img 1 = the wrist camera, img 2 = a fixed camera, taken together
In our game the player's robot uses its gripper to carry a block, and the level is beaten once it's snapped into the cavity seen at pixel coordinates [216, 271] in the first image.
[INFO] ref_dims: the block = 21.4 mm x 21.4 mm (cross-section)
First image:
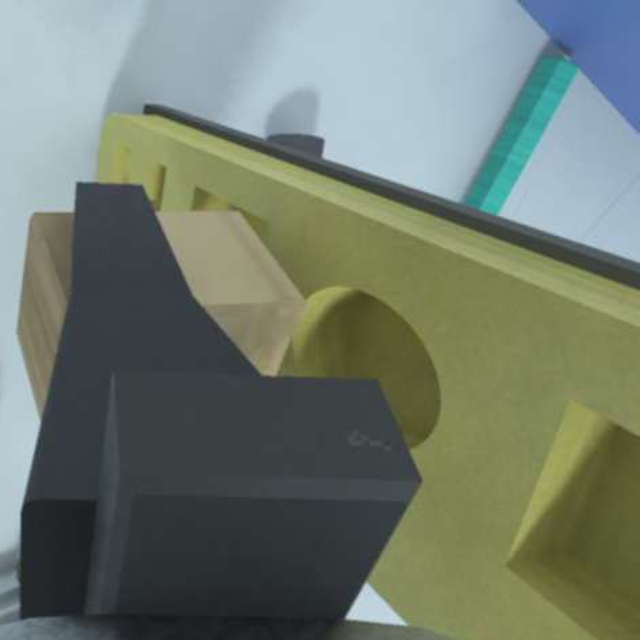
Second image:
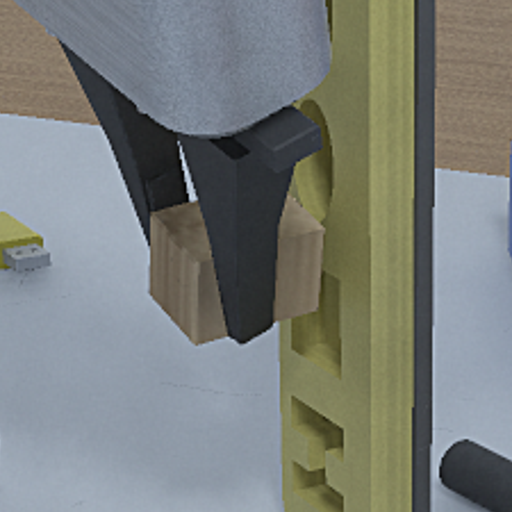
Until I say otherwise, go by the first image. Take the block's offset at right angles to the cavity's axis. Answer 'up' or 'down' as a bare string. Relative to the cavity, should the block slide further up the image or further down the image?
up

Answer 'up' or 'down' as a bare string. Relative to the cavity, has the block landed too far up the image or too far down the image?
down

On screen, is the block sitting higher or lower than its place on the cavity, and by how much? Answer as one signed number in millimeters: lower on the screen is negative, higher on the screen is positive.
-6.8 mm

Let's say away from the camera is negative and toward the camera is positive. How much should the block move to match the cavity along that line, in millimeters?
-16.1 mm

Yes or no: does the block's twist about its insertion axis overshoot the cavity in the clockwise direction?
Yes

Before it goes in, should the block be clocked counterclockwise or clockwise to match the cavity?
counterclockwise

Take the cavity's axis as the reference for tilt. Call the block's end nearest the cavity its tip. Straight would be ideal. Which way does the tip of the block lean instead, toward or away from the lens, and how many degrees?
Toward the lens, 5°
